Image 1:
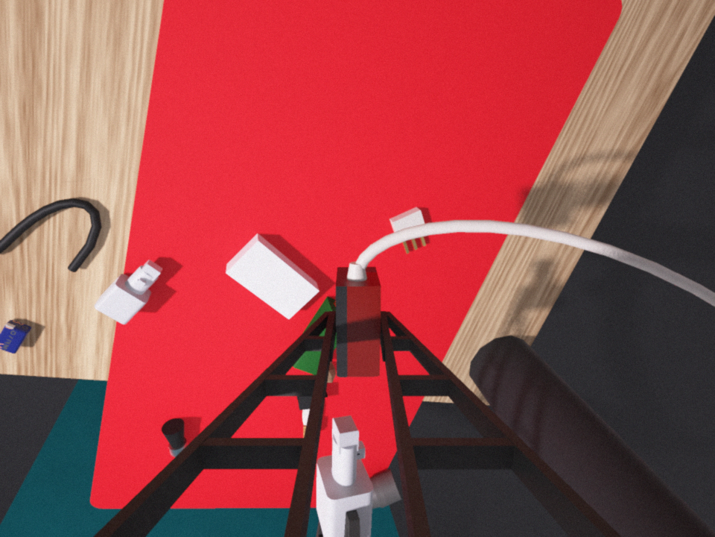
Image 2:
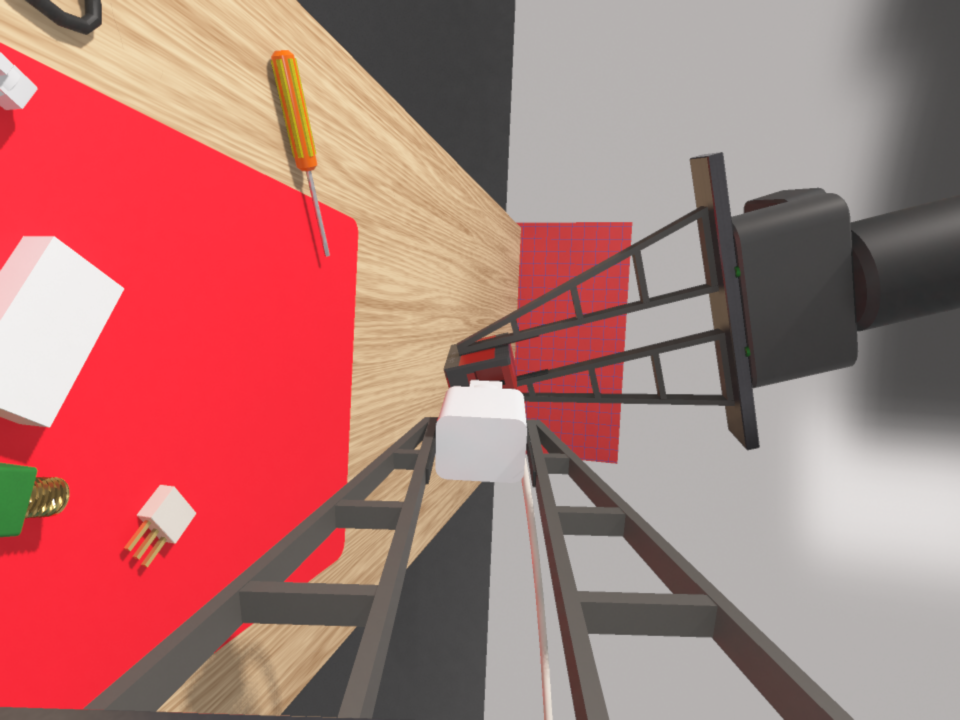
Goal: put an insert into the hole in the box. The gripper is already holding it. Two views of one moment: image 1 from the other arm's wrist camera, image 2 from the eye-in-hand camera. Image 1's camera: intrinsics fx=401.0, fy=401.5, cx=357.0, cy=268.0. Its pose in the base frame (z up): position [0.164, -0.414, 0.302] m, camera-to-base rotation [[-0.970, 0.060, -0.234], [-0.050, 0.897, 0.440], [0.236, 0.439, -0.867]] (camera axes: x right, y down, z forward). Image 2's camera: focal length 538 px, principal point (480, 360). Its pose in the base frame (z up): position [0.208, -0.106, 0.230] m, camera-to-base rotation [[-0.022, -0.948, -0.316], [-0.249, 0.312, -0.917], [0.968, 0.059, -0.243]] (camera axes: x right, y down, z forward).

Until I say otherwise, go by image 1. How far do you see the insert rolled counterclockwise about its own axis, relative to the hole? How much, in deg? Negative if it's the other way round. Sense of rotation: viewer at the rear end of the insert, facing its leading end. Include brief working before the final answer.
Across its leading end, its midline runs from (336, 425) to (354, 422)
Matched to the hole, that would run from (336, 424) to (354, 424)
So it's rolled about 16° clockwise
Answer: -16

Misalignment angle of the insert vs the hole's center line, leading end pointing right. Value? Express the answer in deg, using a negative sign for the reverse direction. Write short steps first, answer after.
Leading end at (345, 424)
30 mm back along its center line: (343, 485)
If it were straight, that would be at (346, 484)
The difference has a component of 2.4 px left
At about 2.32 px/mm, that's 2.4 / 2.32 = 1.0 mm
Its rear end leans asin(1.0 / 30) = 2° that way, so its leading end points right
Answer: 2

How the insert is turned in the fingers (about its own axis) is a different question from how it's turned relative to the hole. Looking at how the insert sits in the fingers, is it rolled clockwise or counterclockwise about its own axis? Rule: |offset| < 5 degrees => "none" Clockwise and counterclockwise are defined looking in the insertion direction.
none

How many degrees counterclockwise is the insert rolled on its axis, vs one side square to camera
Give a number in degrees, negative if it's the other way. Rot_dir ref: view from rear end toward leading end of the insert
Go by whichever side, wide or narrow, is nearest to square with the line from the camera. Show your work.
Across its leading end, its midline runs from (336, 425) to (354, 422)
Square to the camera, that would run from (336, 423) to (354, 424)
So it's rolled about 17° clockwise
Answer: -17

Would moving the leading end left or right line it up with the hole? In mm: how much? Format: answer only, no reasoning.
right, 4.8 mm

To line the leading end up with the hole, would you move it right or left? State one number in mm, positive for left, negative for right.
-4.8
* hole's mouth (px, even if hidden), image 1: (357, 365)
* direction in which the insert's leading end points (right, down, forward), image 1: [0.03, -0.97, -0.24]
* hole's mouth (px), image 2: (489, 378)
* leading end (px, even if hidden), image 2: (485, 391)
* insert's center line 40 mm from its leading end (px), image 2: (481, 437)
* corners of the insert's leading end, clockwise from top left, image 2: (471, 380), (501, 381), (500, 401), (471, 400)
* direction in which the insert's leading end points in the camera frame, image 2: [0.04, -0.28, 0.96]
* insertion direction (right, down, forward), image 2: [0.04, -0.32, 0.95]
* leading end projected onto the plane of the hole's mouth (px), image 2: (487, 367)
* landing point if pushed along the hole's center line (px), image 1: (345, 366)

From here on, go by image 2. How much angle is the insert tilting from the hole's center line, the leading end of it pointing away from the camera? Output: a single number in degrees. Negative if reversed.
2
